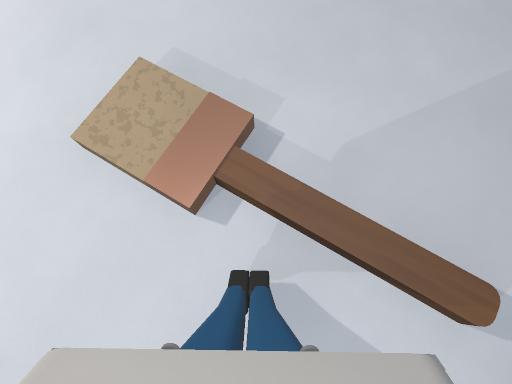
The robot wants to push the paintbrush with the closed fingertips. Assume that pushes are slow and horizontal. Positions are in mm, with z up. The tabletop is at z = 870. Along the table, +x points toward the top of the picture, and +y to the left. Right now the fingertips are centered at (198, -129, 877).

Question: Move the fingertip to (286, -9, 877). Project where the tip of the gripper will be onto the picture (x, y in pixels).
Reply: (20, 104)

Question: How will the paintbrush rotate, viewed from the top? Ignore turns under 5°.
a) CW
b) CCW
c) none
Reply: c
